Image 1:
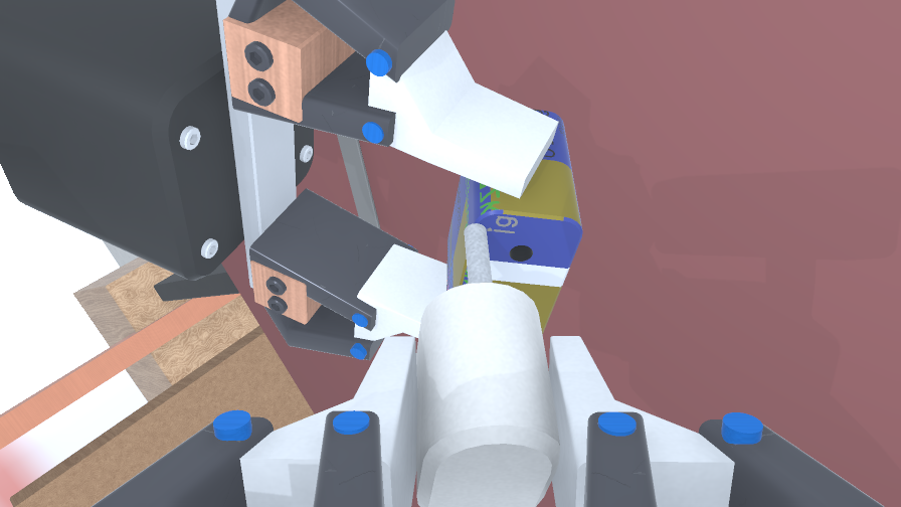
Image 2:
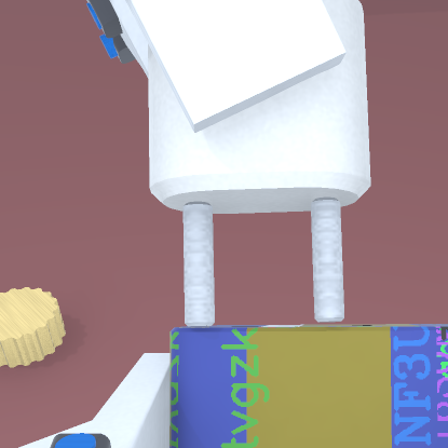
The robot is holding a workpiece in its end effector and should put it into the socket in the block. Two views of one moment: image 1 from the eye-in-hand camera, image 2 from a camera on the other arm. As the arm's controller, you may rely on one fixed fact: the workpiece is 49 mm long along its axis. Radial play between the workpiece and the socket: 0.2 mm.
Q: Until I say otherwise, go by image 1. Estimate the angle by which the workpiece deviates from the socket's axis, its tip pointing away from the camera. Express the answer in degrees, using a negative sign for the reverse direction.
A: 1

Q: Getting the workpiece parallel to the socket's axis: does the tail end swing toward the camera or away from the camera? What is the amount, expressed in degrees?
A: away, 1 degree

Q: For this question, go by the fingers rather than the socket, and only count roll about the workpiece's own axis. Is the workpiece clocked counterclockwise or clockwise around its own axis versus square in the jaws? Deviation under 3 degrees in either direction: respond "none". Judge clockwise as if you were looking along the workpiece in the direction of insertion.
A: clockwise

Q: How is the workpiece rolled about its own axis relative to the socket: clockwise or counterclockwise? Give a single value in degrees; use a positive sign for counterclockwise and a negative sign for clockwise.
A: 1

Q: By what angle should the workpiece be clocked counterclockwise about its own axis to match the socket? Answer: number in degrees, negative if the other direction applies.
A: -1

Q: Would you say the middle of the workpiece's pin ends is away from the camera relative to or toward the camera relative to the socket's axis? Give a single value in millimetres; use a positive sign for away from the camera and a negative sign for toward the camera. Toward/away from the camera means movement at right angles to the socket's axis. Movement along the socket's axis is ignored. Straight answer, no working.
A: -7.4

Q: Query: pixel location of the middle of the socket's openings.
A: (511, 283)

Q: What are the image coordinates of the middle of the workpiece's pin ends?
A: (468, 263)

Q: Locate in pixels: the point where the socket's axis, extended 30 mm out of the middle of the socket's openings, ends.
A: (519, 408)

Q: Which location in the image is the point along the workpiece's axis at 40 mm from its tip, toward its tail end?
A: (483, 440)

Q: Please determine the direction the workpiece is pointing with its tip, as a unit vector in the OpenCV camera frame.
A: [-0.04, -0.72, 0.70]

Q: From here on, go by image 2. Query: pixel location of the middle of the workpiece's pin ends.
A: (264, 324)

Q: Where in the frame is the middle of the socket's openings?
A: (304, 325)

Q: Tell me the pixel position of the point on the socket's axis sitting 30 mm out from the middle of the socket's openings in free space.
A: (303, 140)

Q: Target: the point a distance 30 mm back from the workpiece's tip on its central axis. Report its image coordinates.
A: (259, 124)

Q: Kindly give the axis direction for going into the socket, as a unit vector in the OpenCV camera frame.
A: [0.01, 1.00, -0.05]

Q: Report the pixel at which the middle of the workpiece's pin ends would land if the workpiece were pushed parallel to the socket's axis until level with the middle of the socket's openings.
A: (264, 327)

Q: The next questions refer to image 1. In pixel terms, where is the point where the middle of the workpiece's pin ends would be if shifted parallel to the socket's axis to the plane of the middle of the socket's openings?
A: (468, 261)

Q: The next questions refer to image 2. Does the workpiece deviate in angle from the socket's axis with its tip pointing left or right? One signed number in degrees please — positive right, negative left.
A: 1

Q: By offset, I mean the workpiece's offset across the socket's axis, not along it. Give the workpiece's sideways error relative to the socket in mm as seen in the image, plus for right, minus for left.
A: -6.1 mm
